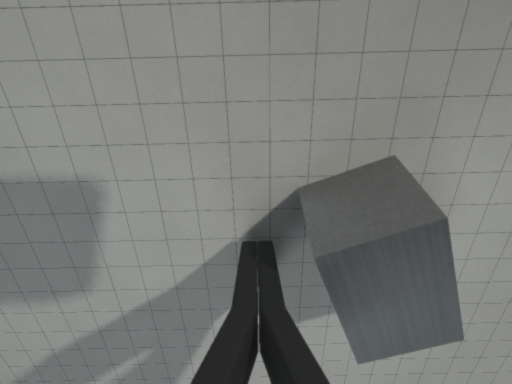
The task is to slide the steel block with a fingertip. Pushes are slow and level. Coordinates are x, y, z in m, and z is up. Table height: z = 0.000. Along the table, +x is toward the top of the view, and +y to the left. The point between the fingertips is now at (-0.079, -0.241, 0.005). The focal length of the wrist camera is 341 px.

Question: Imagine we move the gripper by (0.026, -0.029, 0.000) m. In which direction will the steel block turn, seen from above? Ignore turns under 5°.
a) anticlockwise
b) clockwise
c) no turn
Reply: b

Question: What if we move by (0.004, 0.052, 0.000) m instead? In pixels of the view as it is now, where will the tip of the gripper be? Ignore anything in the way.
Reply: (99, 256)
